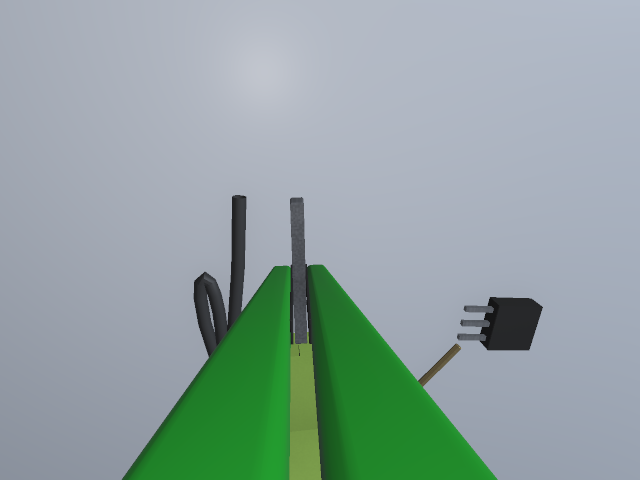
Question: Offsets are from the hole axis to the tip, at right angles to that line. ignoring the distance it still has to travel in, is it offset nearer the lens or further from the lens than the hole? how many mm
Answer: further from the lens, 1 mm

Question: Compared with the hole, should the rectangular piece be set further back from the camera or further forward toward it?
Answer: Further forward

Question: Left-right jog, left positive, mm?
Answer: 4 mm

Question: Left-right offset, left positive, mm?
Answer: -4 mm

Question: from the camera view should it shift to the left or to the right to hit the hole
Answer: to the left
